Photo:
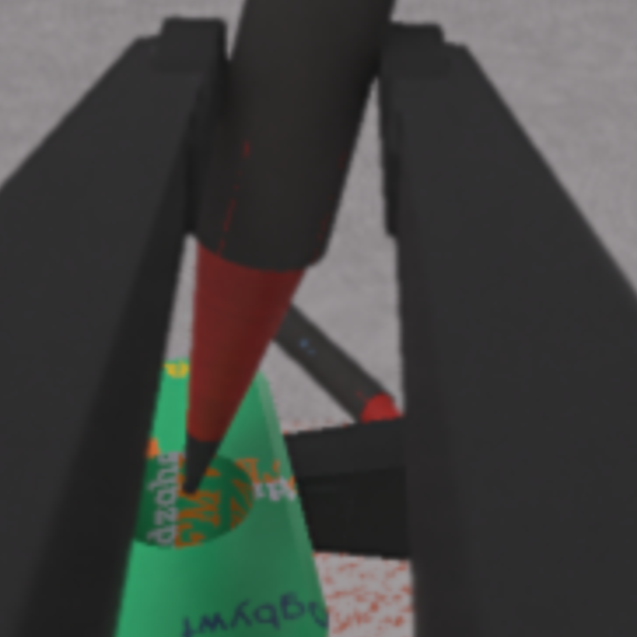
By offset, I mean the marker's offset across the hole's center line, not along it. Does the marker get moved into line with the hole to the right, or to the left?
left
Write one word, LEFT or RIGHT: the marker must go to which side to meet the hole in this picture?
LEFT
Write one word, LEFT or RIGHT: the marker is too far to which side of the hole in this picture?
RIGHT
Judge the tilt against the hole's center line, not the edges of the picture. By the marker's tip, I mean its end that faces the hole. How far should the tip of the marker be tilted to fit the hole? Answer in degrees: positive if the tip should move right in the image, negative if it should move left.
+12°
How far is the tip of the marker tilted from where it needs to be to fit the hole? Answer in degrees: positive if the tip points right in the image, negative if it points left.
-12°
